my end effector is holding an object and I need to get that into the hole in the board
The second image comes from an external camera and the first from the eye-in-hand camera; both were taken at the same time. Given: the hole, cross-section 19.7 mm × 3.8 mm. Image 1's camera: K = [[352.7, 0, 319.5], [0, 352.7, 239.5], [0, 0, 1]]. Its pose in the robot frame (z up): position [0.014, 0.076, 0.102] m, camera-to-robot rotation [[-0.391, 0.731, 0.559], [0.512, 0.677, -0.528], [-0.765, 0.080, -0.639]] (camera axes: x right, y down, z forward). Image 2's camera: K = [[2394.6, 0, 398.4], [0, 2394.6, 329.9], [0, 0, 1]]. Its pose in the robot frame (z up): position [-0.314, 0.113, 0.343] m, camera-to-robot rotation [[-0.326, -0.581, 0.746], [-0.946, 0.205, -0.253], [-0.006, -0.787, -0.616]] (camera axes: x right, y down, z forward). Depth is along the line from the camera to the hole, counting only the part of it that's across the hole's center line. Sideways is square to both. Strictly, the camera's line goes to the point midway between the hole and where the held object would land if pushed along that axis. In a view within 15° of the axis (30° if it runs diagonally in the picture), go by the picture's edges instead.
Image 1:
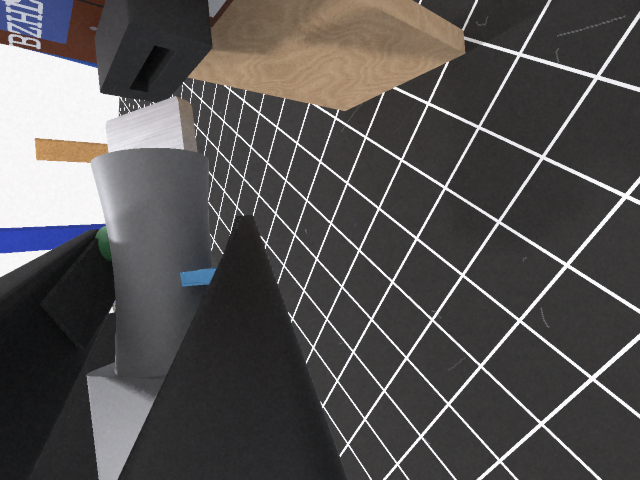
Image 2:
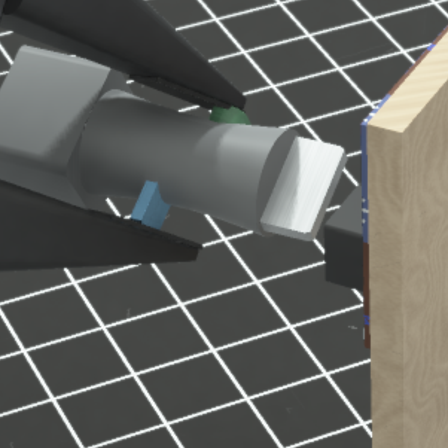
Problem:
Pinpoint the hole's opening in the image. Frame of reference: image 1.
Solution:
(151, 71)
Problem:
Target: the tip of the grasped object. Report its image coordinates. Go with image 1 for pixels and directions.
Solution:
(146, 111)
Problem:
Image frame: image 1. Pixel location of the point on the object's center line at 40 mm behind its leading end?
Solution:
(170, 312)
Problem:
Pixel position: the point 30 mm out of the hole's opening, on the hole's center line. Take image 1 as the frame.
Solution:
(166, 224)
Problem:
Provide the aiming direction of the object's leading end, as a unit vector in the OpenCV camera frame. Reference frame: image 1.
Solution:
[-0.12, -0.99, 0.01]
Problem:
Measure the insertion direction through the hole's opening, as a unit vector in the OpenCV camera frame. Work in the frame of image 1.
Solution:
[-0.09, -1.00, -0.01]
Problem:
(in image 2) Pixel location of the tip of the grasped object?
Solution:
(329, 194)
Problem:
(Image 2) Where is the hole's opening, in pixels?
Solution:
(359, 213)
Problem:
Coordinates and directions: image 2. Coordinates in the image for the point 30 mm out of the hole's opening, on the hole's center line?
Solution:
(220, 175)
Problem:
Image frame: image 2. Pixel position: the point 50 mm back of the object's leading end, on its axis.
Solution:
(99, 140)
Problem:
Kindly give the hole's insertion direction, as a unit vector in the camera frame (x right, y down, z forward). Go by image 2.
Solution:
[0.90, 0.26, -0.34]
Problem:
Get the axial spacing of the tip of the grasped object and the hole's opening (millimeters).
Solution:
7.3 mm
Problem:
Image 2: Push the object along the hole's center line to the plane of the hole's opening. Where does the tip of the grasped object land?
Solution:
(363, 203)
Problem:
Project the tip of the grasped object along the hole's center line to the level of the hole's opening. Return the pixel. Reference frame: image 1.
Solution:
(143, 74)
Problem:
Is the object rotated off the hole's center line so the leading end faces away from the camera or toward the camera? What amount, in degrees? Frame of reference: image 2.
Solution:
Away, 1°
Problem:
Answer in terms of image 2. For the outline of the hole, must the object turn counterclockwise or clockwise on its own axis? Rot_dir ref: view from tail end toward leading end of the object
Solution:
Counterclockwise
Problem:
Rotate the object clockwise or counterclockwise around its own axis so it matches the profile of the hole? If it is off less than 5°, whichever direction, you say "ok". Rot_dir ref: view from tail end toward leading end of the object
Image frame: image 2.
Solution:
Counterclockwise
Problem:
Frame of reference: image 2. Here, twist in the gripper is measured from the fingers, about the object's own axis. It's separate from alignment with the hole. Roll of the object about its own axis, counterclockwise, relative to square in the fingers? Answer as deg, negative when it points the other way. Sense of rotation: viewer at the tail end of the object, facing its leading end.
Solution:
19
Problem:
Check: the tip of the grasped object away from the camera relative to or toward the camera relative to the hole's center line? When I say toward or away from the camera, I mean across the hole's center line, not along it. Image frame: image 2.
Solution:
Away
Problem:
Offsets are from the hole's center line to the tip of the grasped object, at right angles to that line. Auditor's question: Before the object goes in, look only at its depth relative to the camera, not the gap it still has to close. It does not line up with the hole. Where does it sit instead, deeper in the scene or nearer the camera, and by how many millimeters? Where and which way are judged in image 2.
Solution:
Deeper in the scene, 0.9 mm
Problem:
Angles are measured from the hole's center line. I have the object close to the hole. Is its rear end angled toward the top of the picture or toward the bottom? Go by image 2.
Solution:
Bottom
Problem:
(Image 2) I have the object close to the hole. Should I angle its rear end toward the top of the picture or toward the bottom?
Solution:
Top
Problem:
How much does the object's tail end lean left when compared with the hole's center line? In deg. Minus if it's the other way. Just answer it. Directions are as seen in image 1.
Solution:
-1
